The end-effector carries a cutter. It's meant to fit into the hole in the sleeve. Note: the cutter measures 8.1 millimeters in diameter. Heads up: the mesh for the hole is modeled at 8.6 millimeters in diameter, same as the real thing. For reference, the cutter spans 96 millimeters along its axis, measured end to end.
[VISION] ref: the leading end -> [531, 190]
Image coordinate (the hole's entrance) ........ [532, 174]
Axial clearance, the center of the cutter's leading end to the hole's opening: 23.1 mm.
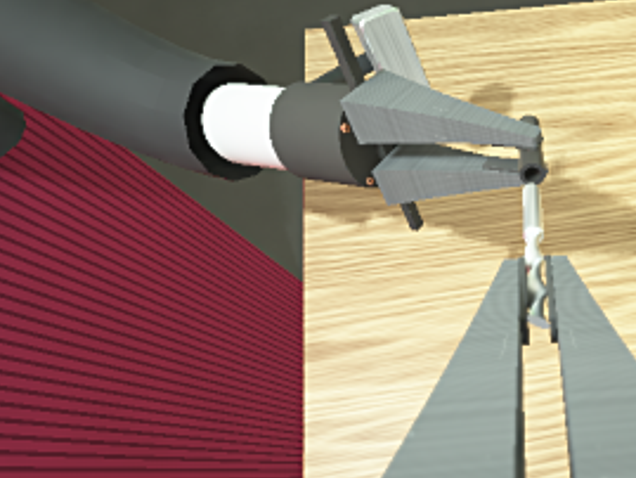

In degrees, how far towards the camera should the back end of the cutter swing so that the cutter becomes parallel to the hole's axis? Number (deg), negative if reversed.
-11
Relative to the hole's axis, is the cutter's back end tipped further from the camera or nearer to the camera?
Nearer
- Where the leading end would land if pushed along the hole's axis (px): [529, 163]
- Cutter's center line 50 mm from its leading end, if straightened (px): [536, 265]
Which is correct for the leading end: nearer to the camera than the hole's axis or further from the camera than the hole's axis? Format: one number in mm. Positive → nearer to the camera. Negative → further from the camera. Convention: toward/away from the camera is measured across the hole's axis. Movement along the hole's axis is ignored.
6.4
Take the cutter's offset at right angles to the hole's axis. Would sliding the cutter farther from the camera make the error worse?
No
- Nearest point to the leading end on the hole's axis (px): [534, 202]
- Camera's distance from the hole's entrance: 26.0 cm
